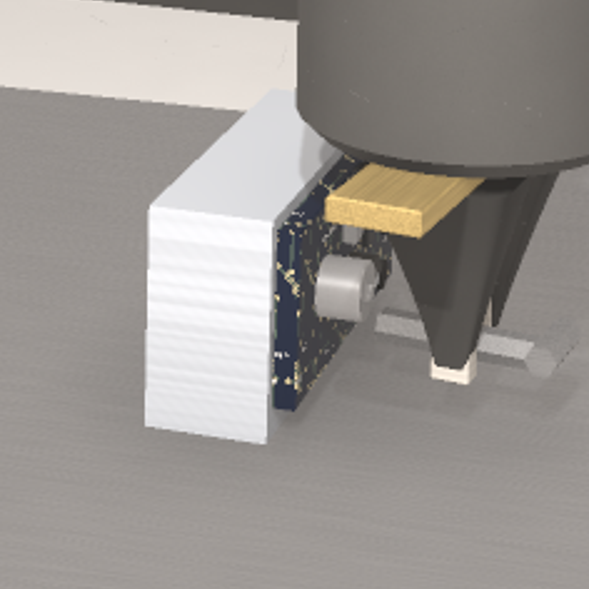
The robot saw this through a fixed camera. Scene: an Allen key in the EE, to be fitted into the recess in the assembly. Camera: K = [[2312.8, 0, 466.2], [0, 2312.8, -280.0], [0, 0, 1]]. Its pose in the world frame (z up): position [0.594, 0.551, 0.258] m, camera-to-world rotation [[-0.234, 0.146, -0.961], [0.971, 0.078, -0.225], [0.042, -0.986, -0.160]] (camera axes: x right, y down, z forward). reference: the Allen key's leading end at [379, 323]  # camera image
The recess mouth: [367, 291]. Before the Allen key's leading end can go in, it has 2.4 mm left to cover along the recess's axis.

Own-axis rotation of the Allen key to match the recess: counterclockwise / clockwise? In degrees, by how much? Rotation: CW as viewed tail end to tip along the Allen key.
Unclear from this view: probably between 23° clockwise and 11° counterclockwise. I'd look again from closer, or from another side.
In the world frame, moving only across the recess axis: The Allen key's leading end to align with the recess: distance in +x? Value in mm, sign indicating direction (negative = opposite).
3.4
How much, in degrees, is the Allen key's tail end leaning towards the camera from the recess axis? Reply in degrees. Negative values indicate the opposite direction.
7
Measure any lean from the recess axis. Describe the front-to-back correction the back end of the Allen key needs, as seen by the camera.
Leaning away from the camera
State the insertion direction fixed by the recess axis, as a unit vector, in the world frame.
[0.00, -1.00, 0.00]
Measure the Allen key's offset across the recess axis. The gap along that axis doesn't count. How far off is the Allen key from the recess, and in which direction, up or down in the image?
7.1 mm down
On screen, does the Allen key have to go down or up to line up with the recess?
Up
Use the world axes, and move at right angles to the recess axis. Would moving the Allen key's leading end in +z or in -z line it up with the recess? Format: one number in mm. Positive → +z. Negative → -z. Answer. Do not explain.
9.4
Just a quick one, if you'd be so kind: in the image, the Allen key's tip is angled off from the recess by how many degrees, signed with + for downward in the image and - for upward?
-3°
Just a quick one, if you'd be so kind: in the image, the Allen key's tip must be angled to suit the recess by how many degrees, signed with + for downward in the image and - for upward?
+3°
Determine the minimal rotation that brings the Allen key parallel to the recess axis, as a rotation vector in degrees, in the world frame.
[-1, 0, 8]
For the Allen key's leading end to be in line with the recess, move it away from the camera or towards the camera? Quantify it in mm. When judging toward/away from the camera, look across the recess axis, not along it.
Hard to tell from this view: probably between 14.0 mm towards and 3.0 mm towards. A closer look or another angle would help.
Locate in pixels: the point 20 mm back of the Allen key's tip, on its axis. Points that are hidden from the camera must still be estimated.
[455, 338]
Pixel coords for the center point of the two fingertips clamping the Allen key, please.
[464, 365]
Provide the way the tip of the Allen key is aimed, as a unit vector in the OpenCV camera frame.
[-0.93, -0.08, 0.35]
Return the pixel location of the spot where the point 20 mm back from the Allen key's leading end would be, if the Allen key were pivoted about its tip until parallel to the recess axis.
[458, 334]
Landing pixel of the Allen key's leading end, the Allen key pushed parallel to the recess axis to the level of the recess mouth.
[370, 322]
